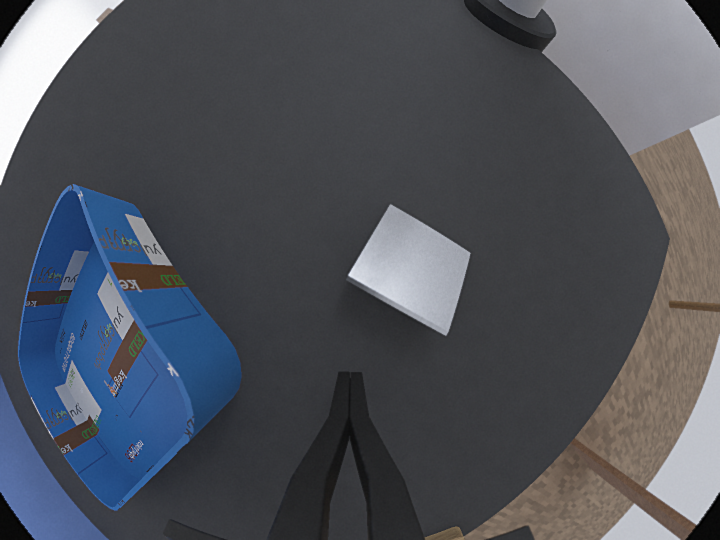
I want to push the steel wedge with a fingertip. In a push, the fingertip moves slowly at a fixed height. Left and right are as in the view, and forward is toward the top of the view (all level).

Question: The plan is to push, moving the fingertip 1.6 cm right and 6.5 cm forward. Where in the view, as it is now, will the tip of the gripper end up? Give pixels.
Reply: (385, 241)

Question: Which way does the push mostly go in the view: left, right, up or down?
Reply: up

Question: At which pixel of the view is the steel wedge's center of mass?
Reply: (409, 275)

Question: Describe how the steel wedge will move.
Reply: It slides, and turns clockwise by about 45° (seen from above).

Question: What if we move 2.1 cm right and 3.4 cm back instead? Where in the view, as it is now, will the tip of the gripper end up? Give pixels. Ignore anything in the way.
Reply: (392, 441)

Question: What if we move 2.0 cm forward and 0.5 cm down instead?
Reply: (350, 340)
